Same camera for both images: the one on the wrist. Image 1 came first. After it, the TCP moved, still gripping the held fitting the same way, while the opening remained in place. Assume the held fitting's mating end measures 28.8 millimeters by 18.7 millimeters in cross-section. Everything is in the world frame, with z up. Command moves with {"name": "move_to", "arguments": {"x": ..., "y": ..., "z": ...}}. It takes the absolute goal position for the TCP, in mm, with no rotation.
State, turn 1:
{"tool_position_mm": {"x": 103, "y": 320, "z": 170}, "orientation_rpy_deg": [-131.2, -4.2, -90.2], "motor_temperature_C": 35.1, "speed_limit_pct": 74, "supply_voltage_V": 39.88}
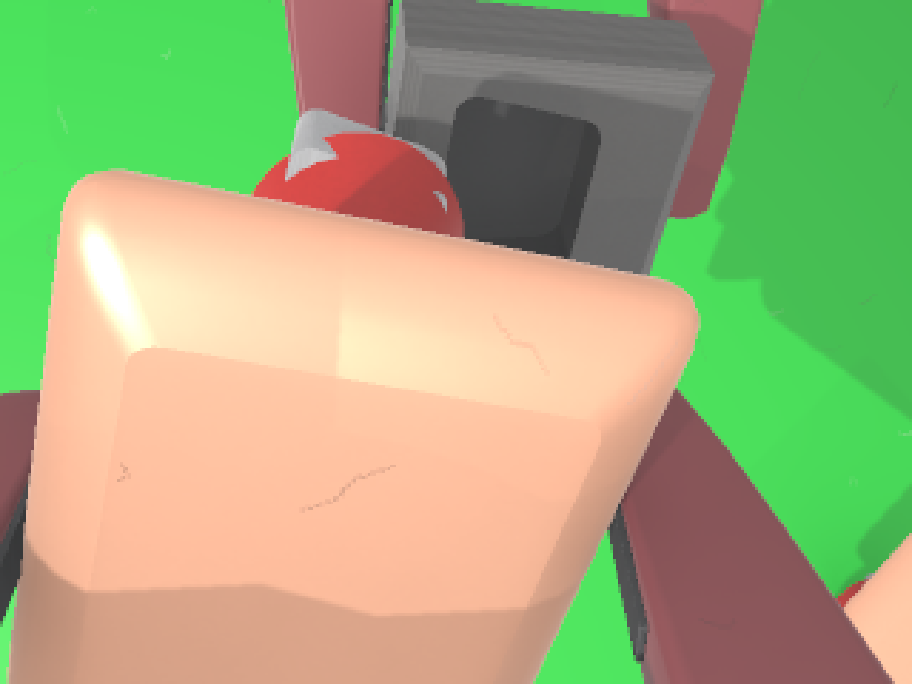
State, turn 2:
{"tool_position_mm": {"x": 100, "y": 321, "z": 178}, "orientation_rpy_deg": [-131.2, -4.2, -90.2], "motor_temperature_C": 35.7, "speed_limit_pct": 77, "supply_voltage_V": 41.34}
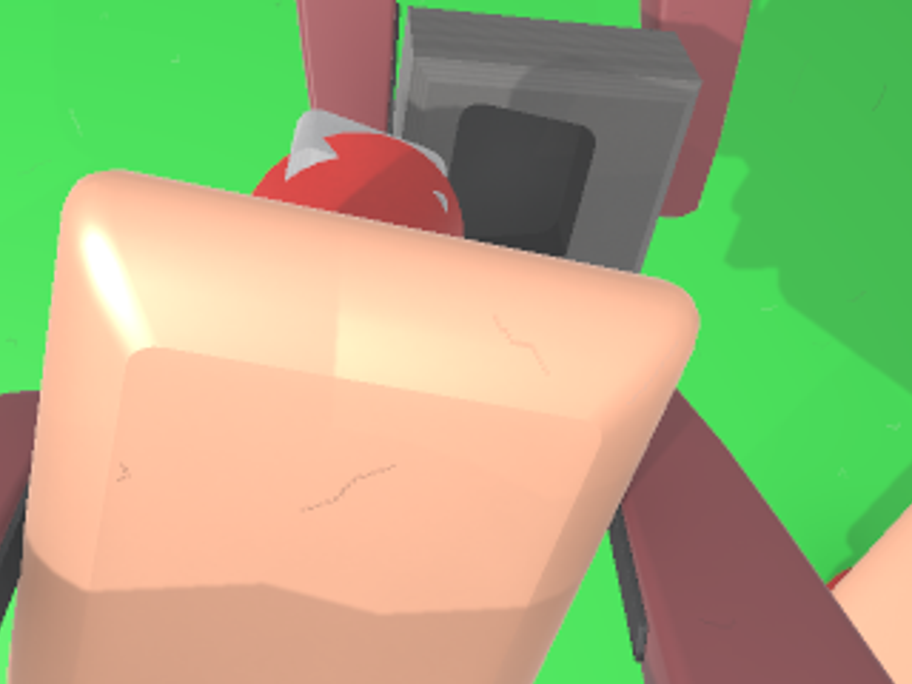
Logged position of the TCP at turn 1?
{"x": 103, "y": 320, "z": 170}
